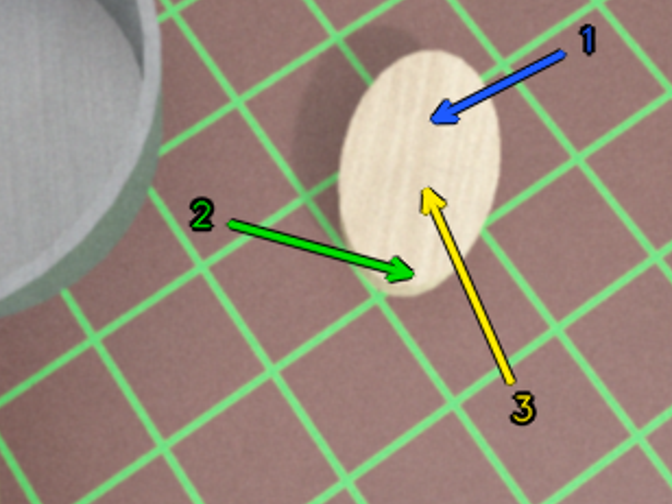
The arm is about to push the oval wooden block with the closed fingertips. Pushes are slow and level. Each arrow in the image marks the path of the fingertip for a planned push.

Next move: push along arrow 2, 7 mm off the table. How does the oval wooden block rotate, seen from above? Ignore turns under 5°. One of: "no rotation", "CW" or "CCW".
CCW
